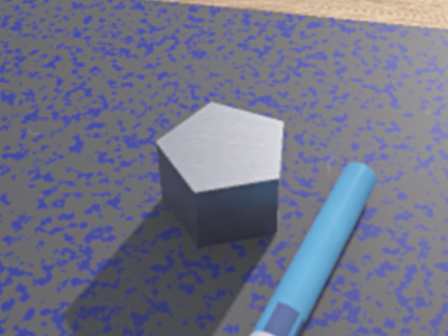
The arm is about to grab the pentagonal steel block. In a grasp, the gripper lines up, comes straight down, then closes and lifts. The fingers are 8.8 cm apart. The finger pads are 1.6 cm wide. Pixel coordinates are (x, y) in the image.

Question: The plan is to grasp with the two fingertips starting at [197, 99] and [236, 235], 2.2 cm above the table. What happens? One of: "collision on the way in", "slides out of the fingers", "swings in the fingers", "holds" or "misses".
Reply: holds
